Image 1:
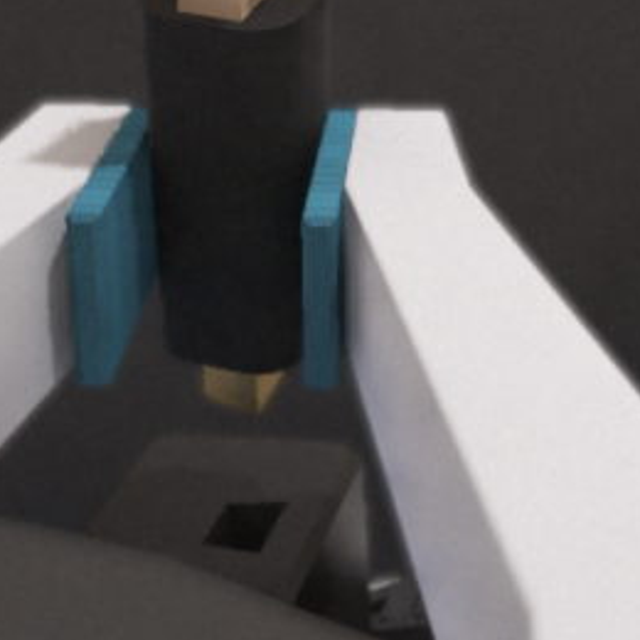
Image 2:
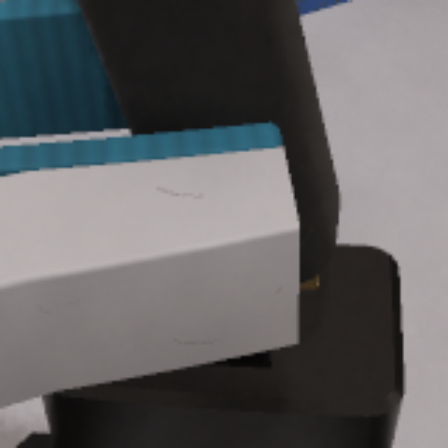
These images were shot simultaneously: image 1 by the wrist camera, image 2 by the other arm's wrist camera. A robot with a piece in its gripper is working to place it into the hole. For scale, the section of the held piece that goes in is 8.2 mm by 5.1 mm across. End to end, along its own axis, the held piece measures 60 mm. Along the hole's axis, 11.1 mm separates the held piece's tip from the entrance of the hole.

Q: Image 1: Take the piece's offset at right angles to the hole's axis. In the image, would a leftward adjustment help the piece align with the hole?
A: Yes
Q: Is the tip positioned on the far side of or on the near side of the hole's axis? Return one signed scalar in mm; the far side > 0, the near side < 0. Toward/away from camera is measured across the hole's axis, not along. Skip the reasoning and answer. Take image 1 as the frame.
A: 4
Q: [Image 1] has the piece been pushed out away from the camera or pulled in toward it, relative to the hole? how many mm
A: pushed out away from the camera, 4 mm
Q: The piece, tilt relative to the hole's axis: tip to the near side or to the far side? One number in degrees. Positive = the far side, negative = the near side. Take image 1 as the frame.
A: 14
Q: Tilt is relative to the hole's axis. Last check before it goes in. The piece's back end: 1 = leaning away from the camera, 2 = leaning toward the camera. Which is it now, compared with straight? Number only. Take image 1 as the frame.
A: 2
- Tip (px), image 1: (248, 385)
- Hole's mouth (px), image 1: (244, 525)
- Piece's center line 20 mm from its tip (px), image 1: (241, 186)
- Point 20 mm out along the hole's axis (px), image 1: (225, 308)
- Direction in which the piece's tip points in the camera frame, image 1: [-0.06, 0.86, 0.50]
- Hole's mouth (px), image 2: (228, 343)
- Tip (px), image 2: (276, 268)
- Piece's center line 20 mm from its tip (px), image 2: (227, 115)
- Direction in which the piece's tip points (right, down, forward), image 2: [0.20, 0.77, 0.60]
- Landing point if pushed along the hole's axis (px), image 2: (272, 345)
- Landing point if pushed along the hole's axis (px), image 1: (257, 500)
